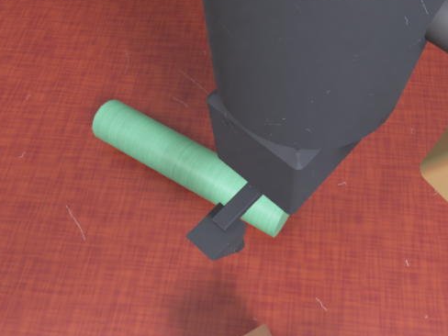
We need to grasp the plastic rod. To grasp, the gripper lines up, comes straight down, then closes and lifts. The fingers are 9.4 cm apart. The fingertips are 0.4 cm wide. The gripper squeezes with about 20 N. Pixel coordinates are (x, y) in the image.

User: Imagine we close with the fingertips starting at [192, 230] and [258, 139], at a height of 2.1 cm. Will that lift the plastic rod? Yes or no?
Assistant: Yes
